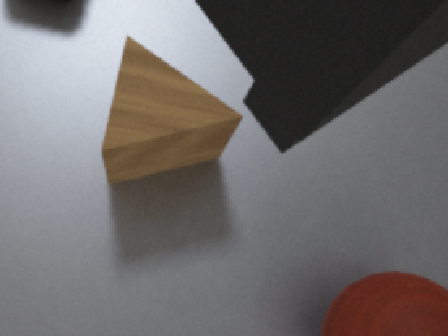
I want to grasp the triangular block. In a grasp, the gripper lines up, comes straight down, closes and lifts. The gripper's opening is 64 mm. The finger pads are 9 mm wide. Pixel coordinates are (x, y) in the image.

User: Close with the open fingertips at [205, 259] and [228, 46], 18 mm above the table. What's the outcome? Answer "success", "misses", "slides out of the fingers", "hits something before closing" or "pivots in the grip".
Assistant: success
